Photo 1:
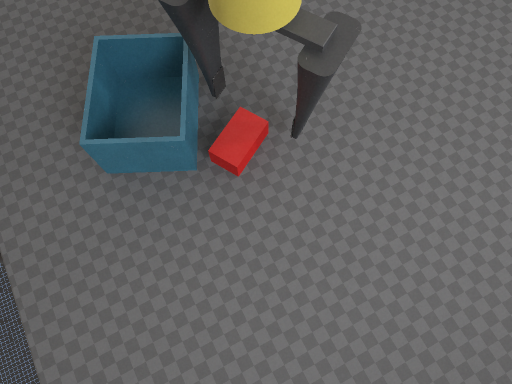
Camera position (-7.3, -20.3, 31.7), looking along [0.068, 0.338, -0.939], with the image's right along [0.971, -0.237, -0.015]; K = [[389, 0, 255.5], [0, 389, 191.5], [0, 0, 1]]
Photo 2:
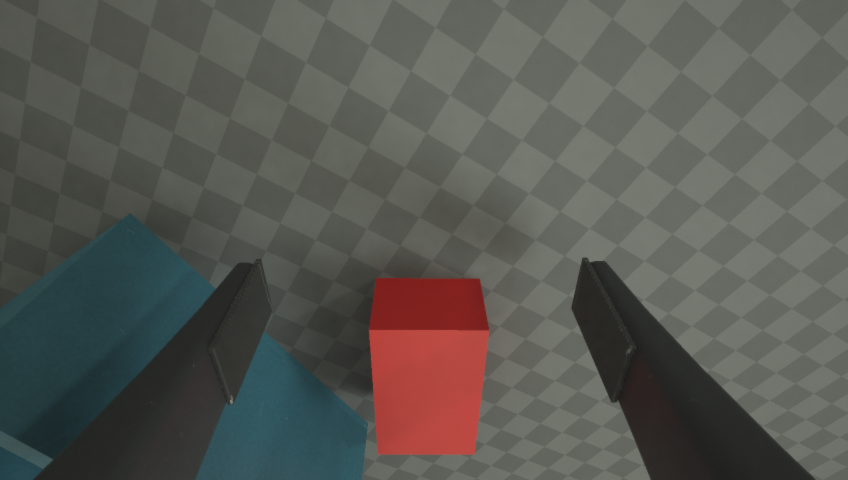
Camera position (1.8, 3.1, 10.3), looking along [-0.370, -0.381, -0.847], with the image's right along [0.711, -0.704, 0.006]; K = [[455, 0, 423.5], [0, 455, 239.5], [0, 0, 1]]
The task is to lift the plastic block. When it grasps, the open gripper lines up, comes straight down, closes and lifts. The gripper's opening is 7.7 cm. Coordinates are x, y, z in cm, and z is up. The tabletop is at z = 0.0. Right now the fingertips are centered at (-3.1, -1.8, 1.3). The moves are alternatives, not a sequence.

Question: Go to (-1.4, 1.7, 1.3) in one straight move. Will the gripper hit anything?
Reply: No

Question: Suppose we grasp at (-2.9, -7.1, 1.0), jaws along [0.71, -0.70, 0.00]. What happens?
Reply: A finger hits the plastic block on the way in.

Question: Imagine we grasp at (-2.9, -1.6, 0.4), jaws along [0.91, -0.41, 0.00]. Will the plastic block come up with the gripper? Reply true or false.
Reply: false

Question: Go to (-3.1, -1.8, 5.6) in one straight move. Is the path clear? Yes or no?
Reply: Yes
